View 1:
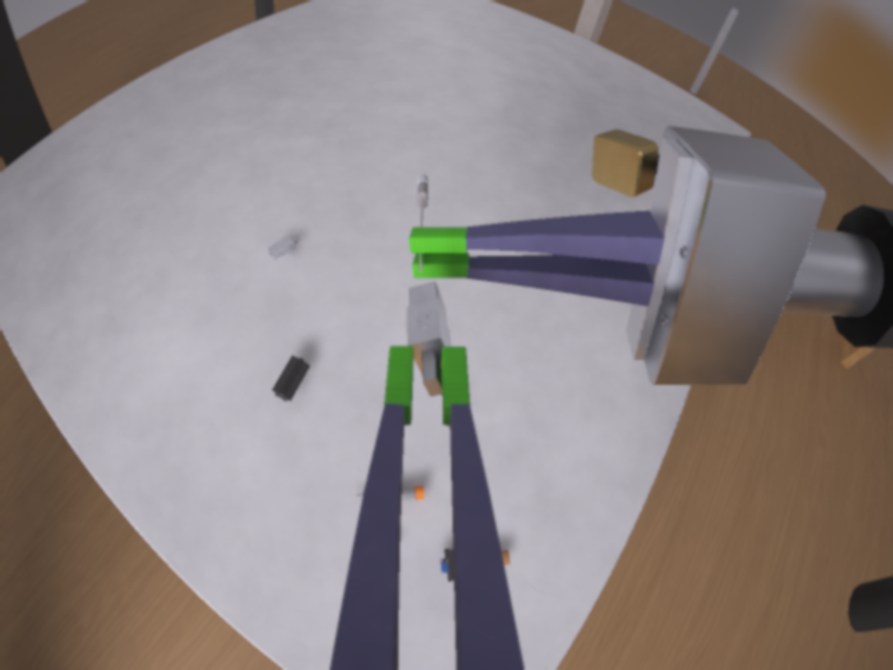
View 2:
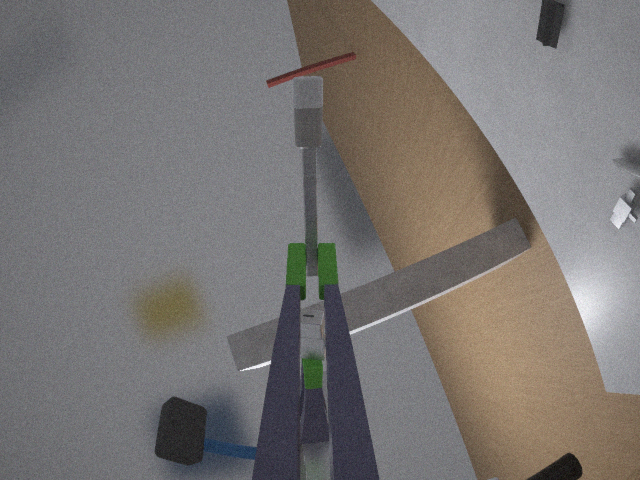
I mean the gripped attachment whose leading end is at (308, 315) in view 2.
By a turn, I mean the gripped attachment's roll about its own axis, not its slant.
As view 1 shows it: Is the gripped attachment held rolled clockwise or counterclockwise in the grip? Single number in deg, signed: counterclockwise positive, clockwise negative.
17
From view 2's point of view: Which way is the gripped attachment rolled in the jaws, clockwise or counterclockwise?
clockwise
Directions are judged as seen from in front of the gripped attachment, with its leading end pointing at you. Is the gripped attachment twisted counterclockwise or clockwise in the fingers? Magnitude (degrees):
clockwise, 17 deg
